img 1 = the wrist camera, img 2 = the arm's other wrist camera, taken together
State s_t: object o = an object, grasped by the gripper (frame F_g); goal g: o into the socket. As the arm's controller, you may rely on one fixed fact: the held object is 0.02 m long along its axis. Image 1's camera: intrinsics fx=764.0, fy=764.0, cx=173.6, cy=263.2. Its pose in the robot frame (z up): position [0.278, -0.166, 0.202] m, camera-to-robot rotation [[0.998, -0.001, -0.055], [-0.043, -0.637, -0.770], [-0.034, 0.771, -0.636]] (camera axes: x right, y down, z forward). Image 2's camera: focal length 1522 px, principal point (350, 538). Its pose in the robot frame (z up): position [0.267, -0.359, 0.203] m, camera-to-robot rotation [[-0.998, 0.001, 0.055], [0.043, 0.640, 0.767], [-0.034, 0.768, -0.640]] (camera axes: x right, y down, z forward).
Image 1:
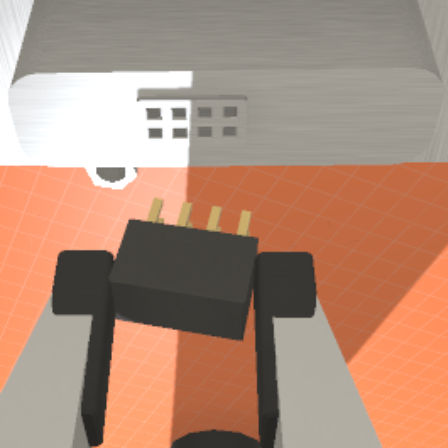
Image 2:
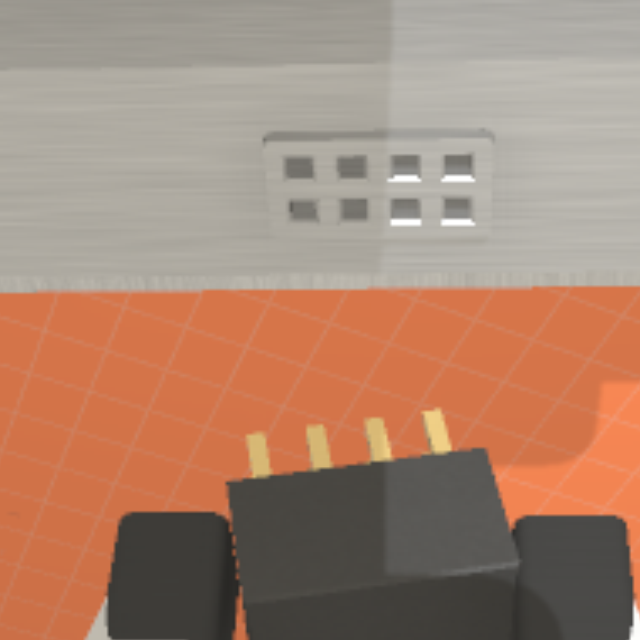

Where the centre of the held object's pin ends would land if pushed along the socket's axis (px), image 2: (356, 227)
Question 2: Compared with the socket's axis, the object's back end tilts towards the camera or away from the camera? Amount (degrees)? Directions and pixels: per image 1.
2° away
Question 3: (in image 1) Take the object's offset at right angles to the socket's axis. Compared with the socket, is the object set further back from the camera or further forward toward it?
Further forward
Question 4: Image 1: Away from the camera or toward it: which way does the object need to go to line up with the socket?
away
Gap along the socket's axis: 30.2 mm
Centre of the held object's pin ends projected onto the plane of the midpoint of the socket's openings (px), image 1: (203, 105)
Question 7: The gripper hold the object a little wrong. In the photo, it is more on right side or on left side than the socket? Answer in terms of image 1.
Right side
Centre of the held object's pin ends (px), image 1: (202, 217)
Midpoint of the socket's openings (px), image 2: (379, 190)
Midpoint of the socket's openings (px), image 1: (192, 123)
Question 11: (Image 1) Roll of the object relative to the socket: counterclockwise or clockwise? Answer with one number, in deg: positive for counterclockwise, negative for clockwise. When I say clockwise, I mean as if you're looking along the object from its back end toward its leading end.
-1
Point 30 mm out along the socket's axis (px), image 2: (371, 410)
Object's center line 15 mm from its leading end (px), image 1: (183, 286)
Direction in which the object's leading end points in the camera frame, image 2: [-0.15, -0.74, 0.66]
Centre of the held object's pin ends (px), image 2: (345, 449)
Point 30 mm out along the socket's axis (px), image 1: (188, 233)
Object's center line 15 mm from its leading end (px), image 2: (373, 579)
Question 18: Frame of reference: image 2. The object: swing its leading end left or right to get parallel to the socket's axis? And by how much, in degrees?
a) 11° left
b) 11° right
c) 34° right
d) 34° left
b
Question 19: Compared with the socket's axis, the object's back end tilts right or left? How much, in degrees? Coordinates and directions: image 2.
11° right
